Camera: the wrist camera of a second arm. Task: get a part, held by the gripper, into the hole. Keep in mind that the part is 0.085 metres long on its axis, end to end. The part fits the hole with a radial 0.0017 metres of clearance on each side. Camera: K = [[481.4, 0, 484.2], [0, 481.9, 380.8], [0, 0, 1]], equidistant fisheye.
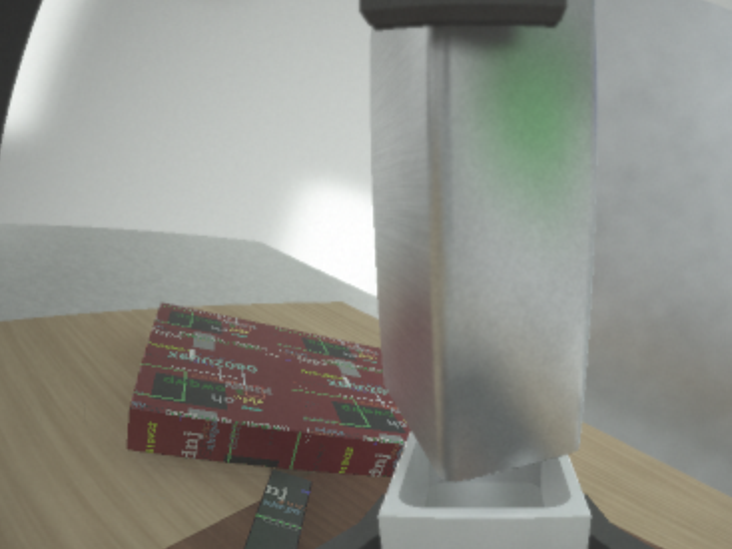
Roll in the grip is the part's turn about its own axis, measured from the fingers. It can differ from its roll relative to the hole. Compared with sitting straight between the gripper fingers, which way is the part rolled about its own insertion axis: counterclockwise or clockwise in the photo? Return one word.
counterclockwise
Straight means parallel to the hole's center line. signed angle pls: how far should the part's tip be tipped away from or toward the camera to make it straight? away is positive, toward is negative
-7°
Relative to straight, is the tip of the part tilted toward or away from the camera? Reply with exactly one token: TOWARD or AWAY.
AWAY
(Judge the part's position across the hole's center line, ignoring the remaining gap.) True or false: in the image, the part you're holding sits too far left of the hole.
True
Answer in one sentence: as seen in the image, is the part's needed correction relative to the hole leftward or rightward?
Its needed correction is rightward.
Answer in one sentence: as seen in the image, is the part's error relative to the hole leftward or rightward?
Its error is leftward.
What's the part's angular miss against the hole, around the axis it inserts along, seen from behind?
23 degrees counterclockwise
